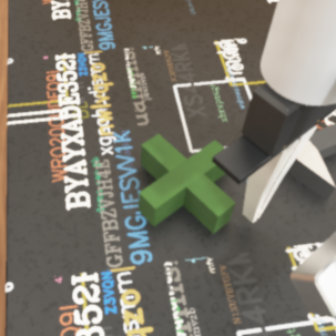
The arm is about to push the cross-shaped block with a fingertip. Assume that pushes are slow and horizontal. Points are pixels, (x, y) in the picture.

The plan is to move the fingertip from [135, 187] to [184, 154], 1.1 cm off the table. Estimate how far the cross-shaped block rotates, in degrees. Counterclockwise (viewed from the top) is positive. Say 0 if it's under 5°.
-41
